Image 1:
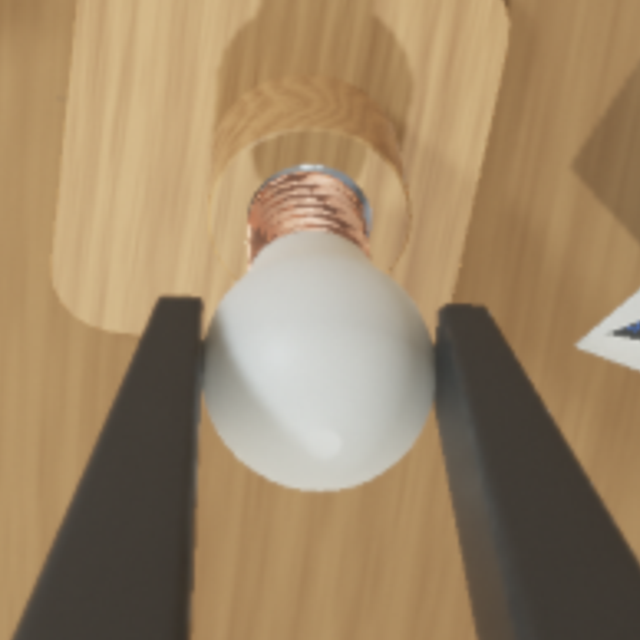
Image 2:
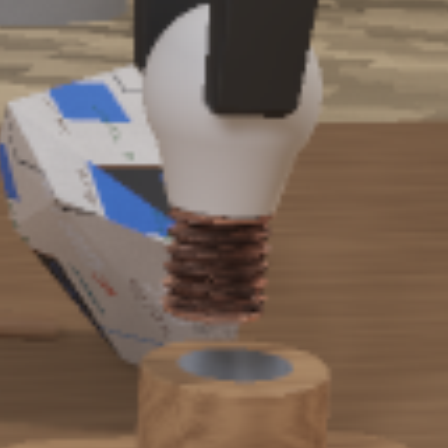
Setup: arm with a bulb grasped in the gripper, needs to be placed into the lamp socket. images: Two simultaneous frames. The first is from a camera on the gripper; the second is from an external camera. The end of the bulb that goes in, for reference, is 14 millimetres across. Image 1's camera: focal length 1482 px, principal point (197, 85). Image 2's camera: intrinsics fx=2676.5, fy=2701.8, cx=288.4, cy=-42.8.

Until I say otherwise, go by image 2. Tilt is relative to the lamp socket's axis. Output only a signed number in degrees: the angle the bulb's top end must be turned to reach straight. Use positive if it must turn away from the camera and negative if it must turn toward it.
-2

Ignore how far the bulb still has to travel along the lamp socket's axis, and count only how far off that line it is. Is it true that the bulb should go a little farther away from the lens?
Yes

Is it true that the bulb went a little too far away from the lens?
No

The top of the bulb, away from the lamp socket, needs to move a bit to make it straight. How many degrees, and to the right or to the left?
2° to the left
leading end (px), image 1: (306, 220)
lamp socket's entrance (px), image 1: (309, 221)
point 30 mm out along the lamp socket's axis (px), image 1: (318, 356)
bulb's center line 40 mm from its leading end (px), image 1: (323, 440)
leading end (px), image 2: (211, 311)
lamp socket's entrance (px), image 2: (235, 364)
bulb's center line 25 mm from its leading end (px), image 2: (229, 121)
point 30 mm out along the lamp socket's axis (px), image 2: (248, 139)
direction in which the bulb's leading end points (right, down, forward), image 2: [-0.09, 0.99, 0.10]
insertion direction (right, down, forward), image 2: [-0.06, 0.99, 0.13]
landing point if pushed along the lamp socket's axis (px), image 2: (208, 368)
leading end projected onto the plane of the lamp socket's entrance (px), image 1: (304, 191)
